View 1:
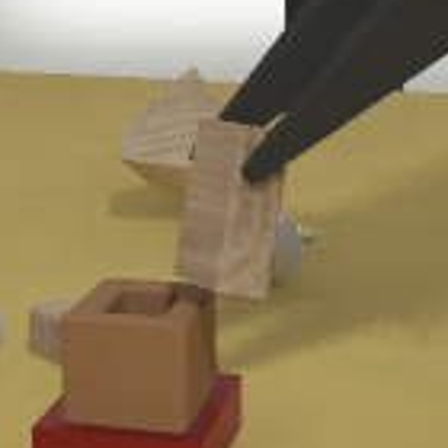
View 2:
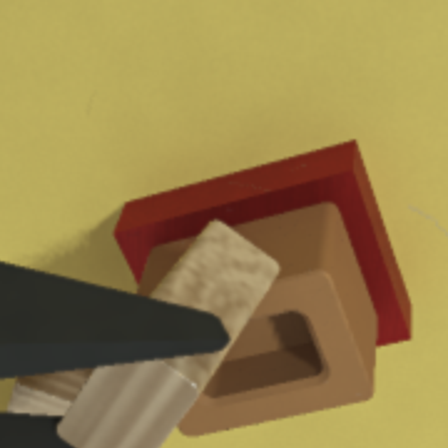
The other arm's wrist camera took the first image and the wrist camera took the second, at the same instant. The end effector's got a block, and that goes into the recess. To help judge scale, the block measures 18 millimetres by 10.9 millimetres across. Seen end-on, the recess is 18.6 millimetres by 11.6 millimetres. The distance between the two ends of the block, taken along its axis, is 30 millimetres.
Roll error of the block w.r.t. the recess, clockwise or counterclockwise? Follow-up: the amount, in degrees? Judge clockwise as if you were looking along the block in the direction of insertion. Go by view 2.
Counterclockwise, 39.7°

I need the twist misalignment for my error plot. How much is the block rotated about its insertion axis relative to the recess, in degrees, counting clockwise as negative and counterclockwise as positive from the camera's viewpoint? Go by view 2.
39.7°
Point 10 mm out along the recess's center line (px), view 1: (141, 246)

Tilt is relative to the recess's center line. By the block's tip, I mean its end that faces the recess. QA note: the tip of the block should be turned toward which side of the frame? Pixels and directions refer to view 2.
Left

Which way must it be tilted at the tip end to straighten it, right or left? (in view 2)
left

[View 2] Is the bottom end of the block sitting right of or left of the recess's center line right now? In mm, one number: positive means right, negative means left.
-6.8

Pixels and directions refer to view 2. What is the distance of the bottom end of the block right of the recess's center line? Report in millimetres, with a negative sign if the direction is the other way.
-6.8

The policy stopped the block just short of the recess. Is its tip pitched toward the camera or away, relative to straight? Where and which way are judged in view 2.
Its tip is pitched away from the camera.

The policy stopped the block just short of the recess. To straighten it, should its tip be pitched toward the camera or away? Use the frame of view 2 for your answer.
Its tip should be pitched toward the camera.
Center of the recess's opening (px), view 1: (142, 299)
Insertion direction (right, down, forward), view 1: [0.00, 1.00, -0.02]
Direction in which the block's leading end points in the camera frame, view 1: [-0.18, 0.97, -0.13]

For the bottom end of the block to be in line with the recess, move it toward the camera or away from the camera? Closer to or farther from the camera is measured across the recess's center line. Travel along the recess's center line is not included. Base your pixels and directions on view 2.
Away
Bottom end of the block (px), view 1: (218, 286)
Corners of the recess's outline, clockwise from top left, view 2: (175, 342), (300, 313), (326, 378), (205, 404)
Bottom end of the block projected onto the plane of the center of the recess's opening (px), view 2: (219, 273)

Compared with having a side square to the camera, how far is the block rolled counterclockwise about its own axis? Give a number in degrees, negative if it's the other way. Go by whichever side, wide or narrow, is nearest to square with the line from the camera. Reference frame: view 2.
0.6
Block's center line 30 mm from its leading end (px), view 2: (125, 412)
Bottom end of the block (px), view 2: (215, 288)
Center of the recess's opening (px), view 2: (250, 360)
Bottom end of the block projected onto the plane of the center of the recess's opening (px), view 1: (218, 306)
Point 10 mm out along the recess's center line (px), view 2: (242, 404)
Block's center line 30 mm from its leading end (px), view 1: (245, 124)
